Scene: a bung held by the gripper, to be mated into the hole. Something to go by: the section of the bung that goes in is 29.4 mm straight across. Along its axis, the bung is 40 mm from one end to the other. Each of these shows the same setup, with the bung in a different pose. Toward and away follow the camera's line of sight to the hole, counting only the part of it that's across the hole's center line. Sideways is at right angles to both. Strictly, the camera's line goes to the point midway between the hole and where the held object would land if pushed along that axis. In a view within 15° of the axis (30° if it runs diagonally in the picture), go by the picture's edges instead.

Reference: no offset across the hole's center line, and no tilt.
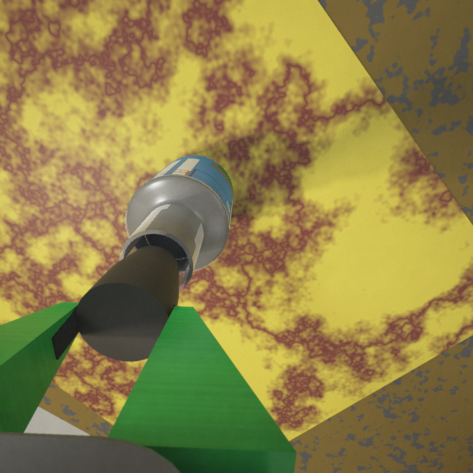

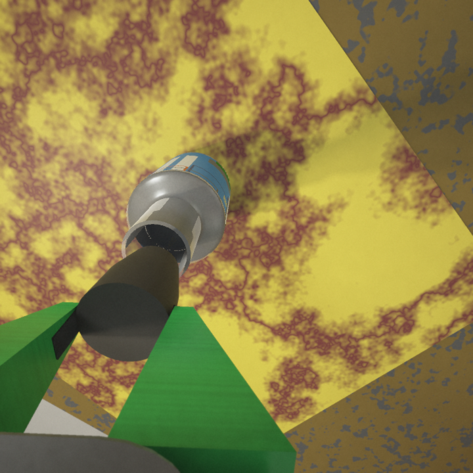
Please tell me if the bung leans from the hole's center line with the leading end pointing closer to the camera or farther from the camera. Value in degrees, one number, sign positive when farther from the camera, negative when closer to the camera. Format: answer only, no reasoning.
0.0

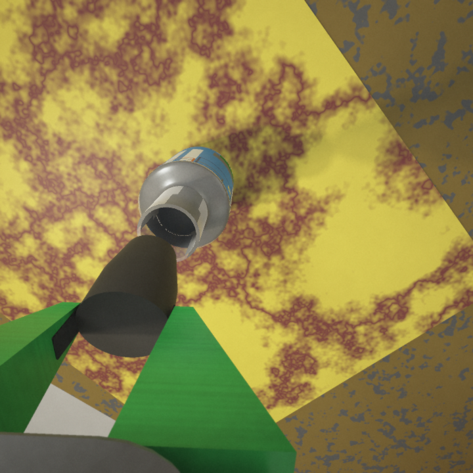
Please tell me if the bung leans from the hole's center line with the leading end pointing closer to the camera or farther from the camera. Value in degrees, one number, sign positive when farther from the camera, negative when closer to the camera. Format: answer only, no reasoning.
-8.6

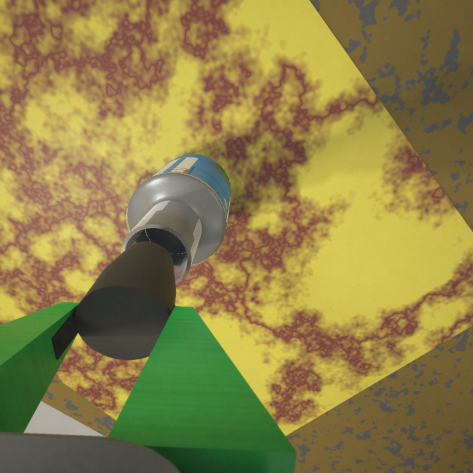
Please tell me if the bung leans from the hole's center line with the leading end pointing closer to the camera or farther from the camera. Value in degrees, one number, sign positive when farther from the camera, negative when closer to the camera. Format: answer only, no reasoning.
-1.6

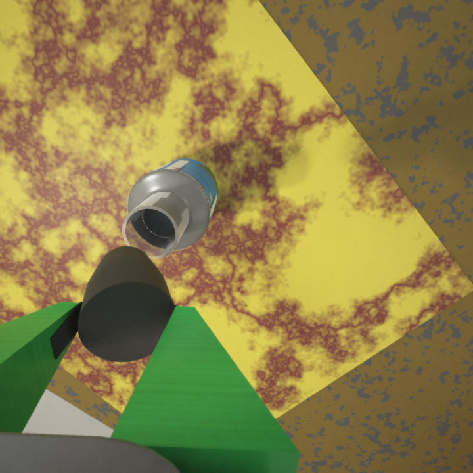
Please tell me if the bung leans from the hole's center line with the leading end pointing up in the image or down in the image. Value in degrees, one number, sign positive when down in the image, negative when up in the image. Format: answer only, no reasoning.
-3.6

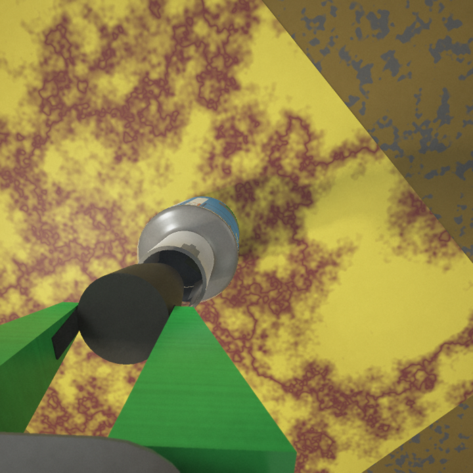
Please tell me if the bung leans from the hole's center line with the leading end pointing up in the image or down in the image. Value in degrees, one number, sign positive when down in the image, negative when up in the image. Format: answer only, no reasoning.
4.0

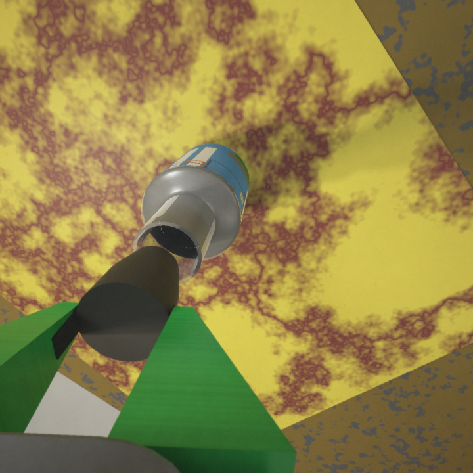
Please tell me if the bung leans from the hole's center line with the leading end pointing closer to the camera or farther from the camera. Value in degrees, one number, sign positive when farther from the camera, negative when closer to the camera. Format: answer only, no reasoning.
5.0

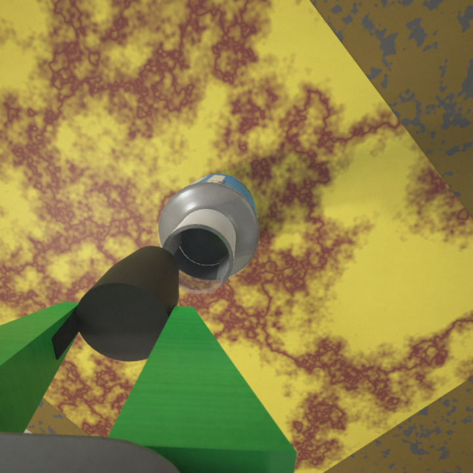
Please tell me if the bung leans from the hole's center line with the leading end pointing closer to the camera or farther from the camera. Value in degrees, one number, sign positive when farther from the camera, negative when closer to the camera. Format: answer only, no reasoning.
-6.1
